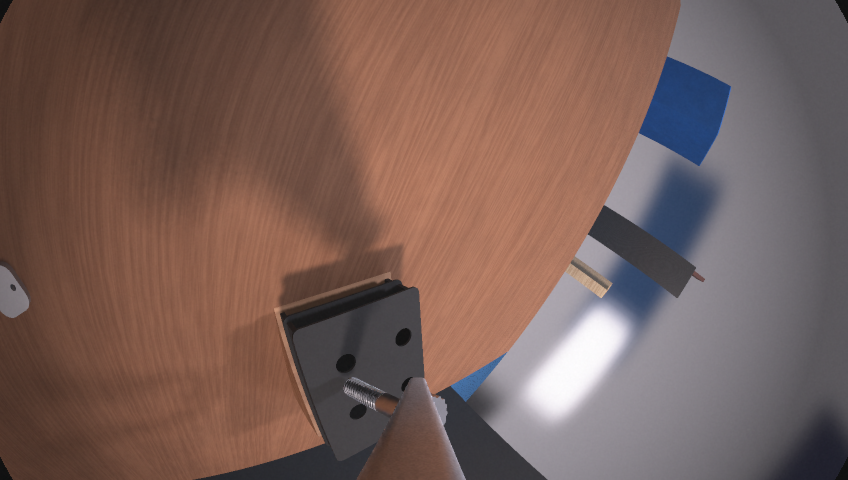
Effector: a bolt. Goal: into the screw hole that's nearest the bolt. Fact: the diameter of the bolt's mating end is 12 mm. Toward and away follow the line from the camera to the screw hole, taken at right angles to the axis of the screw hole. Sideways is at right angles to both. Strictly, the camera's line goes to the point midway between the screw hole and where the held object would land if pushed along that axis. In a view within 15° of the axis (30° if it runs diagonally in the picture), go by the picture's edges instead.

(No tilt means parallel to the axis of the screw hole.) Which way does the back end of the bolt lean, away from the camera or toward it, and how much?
Toward the camera, 2 degrees.
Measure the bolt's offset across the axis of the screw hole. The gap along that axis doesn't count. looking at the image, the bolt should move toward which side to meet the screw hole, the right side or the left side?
the right side
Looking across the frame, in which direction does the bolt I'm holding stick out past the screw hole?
To the left.
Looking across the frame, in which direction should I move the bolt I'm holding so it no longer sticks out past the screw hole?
To the right.
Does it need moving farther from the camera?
No.
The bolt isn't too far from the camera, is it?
Yes, it is.
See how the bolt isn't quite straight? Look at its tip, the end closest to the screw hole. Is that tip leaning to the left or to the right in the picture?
Left
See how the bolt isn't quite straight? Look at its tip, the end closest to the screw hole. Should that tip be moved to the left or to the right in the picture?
Right
